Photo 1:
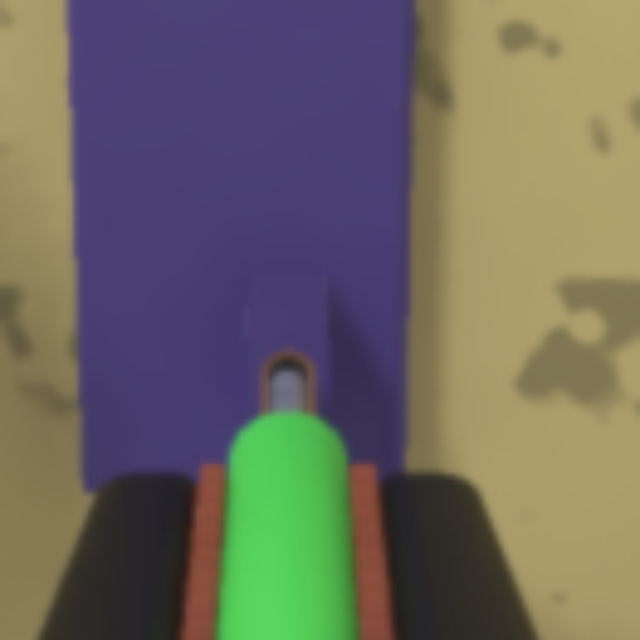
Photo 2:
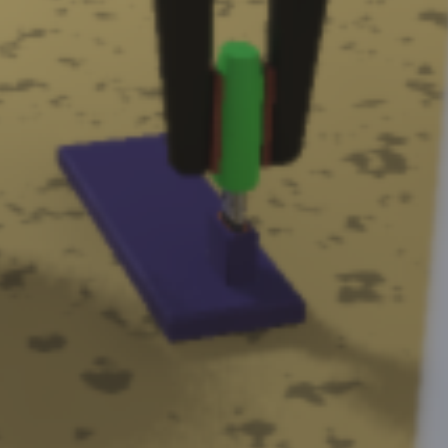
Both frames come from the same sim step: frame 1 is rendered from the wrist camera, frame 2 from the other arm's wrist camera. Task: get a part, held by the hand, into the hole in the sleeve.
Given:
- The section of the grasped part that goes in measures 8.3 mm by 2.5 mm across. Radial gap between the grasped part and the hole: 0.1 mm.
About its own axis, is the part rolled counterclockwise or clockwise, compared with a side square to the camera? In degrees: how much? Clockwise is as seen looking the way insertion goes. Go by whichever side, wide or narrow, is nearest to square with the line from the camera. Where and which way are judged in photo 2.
Unclear from this view: probably between 8.0° clockwise and 35.0° counterclockwise. I'd look again from closer, or from another side.
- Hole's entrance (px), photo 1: (288, 411)
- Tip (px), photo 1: (288, 422)
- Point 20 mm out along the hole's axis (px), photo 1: (288, 591)
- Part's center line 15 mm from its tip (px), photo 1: (288, 554)
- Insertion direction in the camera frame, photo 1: [0.00, -0.21, 0.98]
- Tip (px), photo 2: (233, 214)
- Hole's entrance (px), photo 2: (232, 221)
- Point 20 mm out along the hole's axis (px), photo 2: (236, 124)
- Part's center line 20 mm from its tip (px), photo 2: (237, 116)
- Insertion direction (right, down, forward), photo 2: [0.01, 0.89, 0.45]
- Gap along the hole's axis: 1.5 mm
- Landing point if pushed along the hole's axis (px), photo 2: (232, 221)
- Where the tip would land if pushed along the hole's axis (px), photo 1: (288, 411)
